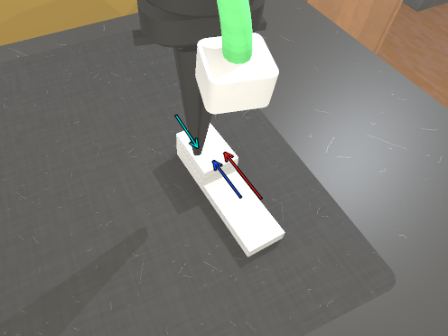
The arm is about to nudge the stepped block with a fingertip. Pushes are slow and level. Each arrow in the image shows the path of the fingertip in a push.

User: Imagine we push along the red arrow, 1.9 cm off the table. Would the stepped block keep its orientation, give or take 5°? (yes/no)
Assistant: no
